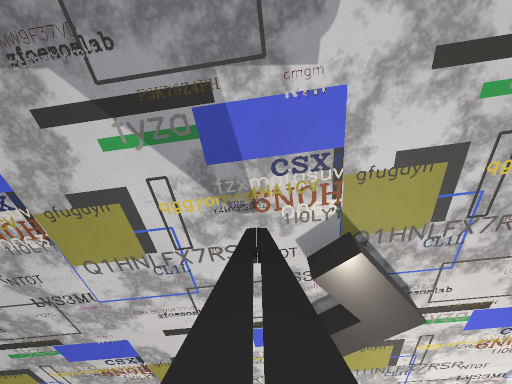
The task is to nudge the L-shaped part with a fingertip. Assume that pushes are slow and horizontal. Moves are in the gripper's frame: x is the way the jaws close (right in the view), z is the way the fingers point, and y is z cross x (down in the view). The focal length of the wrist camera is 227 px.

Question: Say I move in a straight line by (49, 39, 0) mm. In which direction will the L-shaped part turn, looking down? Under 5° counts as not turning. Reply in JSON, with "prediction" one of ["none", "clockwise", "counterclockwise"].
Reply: {"prediction": "clockwise"}
